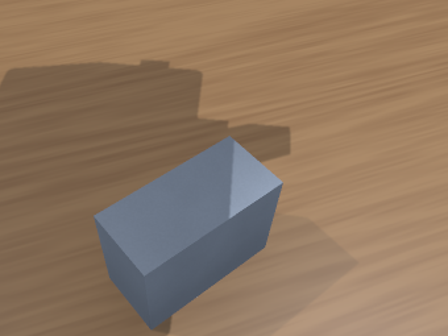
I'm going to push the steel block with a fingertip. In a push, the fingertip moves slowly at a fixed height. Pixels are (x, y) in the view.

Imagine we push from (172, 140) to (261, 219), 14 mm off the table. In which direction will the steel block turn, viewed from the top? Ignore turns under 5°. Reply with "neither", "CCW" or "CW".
CW
